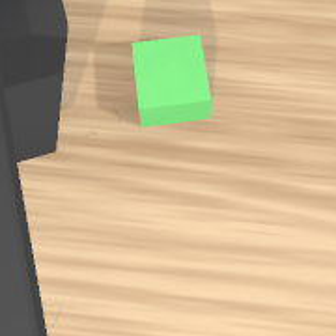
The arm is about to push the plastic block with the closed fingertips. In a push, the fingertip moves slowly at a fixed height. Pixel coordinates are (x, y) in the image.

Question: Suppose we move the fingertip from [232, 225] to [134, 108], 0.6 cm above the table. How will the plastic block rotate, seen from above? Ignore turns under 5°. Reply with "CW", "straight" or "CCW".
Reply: CW
